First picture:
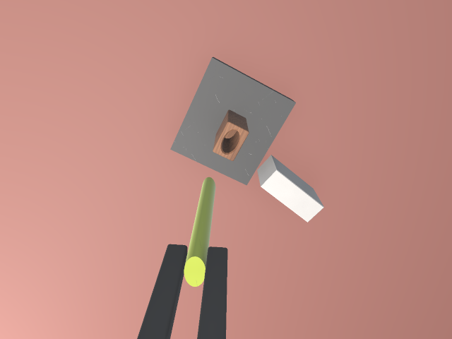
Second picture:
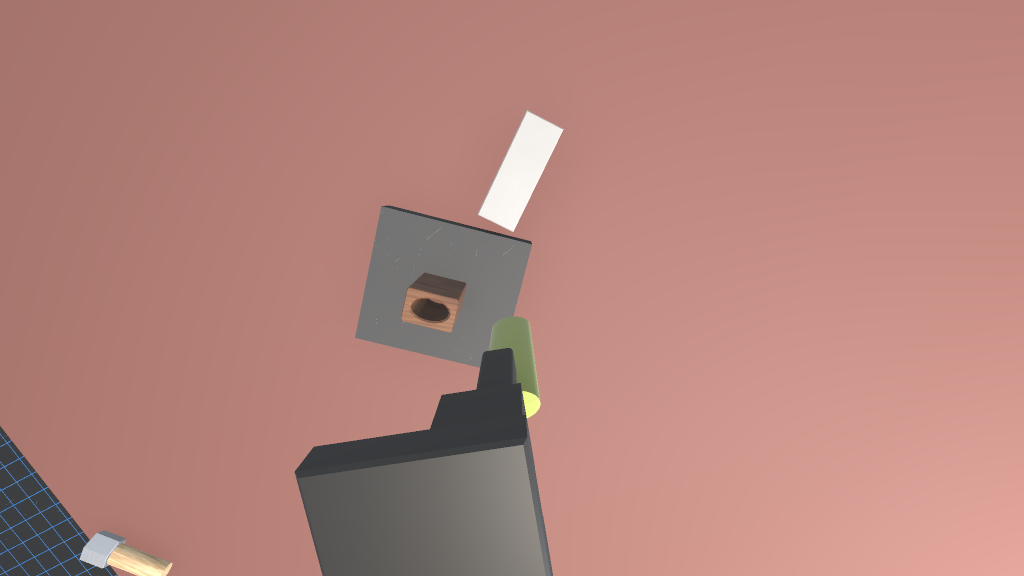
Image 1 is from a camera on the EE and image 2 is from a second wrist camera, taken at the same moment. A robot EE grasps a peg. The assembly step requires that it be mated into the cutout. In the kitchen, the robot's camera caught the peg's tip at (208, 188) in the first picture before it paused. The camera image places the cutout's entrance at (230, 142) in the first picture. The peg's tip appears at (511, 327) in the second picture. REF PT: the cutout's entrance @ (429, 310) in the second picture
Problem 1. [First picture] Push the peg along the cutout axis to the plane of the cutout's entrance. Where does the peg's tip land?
(208, 187)
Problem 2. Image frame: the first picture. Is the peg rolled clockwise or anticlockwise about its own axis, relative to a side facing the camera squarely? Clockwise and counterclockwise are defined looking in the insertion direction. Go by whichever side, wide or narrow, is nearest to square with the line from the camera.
anticlockwise
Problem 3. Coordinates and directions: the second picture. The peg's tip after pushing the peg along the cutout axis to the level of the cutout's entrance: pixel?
(511, 326)
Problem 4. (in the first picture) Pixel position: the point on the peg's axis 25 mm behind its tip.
(206, 202)
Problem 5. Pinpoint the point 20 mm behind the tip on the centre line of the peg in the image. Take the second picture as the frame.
(510, 338)
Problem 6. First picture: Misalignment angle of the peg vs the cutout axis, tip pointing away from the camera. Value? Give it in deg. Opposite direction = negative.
0
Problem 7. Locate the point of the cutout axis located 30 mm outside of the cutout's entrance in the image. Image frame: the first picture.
(230, 154)
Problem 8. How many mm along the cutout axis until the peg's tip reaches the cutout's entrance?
1.1 mm
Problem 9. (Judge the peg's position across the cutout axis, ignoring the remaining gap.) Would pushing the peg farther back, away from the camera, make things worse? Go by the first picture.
Yes
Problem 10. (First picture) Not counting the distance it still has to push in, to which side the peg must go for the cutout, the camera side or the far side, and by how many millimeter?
To the camera side, 42.4 mm.
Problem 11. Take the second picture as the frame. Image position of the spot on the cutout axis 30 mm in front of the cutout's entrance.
(419, 325)
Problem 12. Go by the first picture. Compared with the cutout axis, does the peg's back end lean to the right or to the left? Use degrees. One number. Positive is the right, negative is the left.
0
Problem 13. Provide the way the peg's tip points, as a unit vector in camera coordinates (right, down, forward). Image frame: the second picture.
[0.00, -0.19, 0.98]
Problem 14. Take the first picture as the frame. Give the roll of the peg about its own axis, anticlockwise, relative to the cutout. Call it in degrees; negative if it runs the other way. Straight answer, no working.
23
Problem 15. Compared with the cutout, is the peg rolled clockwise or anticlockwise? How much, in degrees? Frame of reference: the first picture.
23° anticlockwise
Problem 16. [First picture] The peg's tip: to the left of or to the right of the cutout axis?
left
